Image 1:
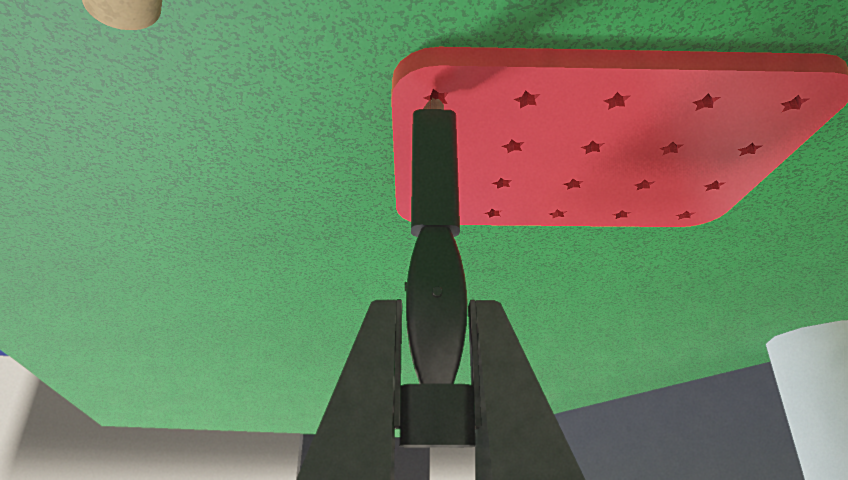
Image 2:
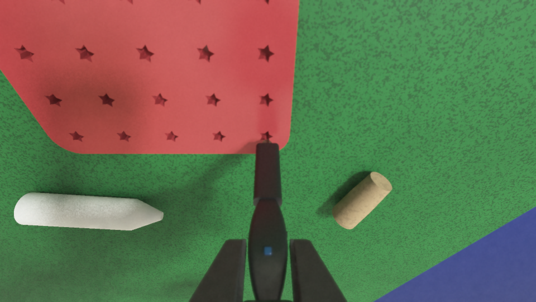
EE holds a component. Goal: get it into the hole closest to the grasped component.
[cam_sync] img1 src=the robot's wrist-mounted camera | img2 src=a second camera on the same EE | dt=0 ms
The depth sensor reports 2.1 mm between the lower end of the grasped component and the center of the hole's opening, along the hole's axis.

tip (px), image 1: [434, 101]
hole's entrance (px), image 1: [436, 98]
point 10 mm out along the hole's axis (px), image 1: [437, 130]
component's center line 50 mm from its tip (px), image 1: [435, 291]
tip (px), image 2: [267, 141]
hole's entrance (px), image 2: [265, 136]
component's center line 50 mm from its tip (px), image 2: [267, 237]
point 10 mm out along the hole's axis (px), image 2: [265, 149]
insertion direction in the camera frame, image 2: [0.00, -0.64, 0.77]
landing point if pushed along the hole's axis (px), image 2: [267, 138]
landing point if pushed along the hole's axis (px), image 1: [433, 94]

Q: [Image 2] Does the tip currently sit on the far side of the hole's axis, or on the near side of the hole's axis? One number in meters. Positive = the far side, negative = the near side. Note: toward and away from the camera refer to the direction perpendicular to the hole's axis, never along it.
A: 0.001

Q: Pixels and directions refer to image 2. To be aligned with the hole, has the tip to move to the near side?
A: yes

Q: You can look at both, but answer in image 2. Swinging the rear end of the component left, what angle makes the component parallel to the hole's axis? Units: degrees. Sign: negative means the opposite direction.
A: 0

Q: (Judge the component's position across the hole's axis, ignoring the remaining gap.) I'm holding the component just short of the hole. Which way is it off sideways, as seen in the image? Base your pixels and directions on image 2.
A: Right.
